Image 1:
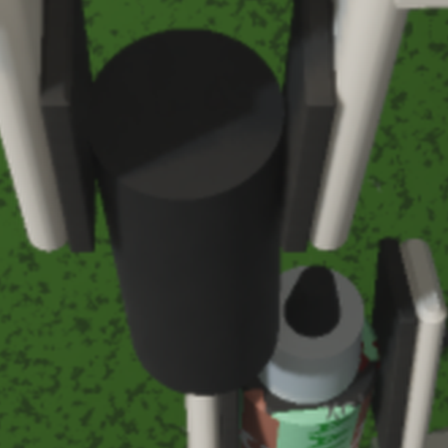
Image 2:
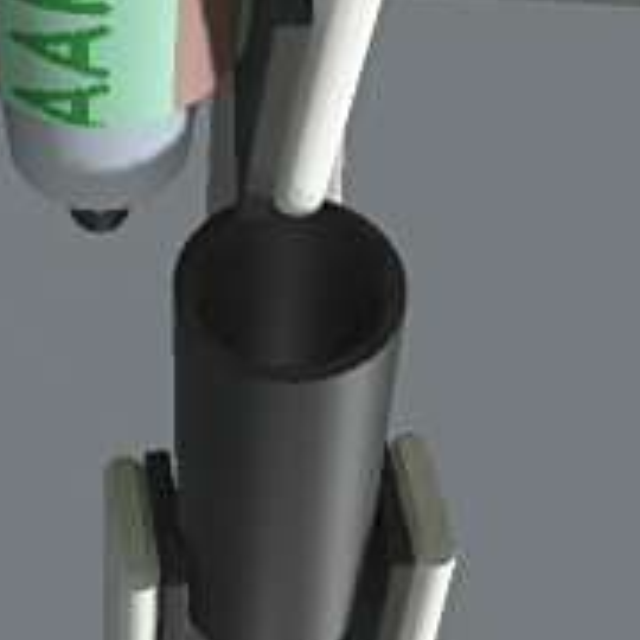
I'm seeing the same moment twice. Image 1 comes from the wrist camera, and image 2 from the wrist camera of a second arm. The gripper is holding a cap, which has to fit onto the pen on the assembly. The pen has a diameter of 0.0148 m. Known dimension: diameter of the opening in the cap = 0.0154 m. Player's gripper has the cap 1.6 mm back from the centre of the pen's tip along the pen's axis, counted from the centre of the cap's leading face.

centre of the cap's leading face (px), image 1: (204, 327)
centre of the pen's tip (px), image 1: (317, 280)
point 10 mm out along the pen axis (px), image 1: (323, 241)
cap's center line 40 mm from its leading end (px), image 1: (188, 159)
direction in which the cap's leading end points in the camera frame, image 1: [0.05, 0.40, 0.92]
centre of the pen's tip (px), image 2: (99, 209)
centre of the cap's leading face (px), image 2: (289, 282)
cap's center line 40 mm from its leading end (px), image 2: (272, 536)
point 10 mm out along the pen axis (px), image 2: (99, 283)
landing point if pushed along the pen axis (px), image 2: (291, 270)
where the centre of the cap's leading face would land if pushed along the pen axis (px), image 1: (204, 333)
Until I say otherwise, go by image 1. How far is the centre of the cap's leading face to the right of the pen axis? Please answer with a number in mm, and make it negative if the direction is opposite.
-13
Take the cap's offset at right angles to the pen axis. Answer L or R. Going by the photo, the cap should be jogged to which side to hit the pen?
R
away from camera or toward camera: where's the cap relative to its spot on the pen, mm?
toward camera, 8 mm
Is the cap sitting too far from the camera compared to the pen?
No
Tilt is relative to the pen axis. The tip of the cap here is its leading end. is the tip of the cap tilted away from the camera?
yes
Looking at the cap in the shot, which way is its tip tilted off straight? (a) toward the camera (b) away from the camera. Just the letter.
b
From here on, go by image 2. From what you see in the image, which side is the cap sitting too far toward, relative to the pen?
The right
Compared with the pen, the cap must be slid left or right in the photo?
Left
